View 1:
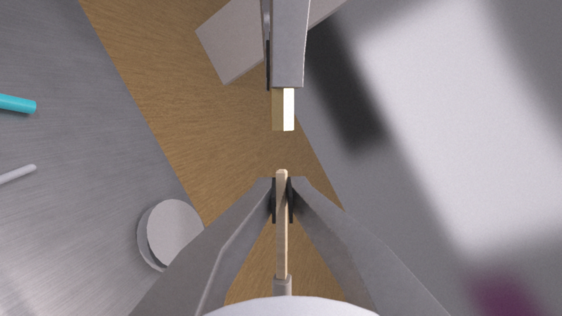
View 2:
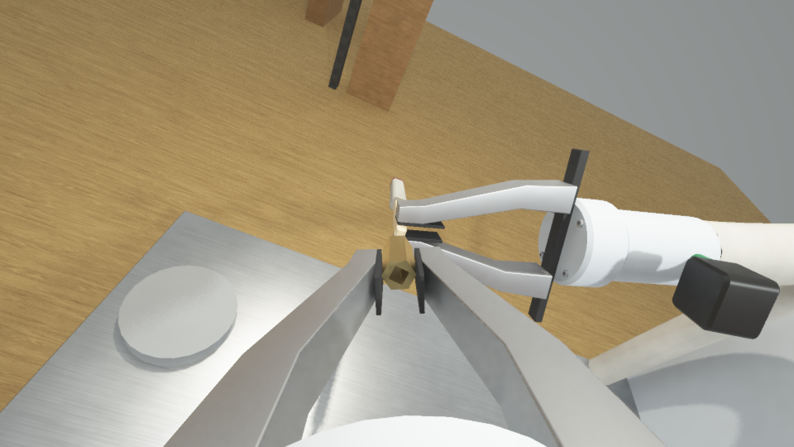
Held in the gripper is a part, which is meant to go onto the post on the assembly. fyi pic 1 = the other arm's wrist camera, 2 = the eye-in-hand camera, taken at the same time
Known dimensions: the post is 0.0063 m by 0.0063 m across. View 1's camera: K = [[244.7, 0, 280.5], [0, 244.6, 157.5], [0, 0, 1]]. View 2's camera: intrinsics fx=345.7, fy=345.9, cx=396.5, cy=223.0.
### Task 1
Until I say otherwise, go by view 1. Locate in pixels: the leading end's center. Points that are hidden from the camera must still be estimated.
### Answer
[281, 130]
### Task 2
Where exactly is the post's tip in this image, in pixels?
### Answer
[281, 169]
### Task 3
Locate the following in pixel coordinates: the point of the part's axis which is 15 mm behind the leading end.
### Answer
[281, 105]
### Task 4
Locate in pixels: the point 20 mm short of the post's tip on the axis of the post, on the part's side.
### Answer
[281, 137]
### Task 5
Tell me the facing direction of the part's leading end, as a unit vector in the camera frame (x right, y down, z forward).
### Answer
[0.00, 0.98, 0.19]
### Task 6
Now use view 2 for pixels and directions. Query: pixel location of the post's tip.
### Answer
[400, 233]
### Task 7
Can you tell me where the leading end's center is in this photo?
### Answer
[397, 247]
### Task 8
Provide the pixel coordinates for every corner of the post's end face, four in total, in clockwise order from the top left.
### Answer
[397, 228], [405, 231], [402, 239], [394, 236]
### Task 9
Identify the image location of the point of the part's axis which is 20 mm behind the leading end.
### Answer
[398, 262]
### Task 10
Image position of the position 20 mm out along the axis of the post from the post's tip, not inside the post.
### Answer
[400, 245]
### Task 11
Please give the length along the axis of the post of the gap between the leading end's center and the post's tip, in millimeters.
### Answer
24 mm
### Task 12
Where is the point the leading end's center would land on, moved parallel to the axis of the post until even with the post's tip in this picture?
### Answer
[397, 233]
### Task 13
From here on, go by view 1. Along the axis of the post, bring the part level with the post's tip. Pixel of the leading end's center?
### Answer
[281, 169]
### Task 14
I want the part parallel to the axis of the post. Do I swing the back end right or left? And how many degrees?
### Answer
0 deg
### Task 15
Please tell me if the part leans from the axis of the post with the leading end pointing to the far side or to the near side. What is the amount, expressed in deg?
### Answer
0 deg
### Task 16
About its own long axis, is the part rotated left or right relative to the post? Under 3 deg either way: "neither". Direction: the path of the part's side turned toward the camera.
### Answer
Left
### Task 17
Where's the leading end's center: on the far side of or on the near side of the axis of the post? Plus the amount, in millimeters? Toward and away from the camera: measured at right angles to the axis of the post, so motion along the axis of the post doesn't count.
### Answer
Far side, 2 mm
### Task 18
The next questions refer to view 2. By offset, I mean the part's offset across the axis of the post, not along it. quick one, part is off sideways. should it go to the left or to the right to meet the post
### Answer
to the right
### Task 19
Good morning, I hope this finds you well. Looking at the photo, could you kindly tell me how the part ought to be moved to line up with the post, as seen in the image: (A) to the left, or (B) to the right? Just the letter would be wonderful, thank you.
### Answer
B
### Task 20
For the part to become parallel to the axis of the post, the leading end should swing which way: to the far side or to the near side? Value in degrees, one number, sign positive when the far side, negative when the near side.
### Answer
0
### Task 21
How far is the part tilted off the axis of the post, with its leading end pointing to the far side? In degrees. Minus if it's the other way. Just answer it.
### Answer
0
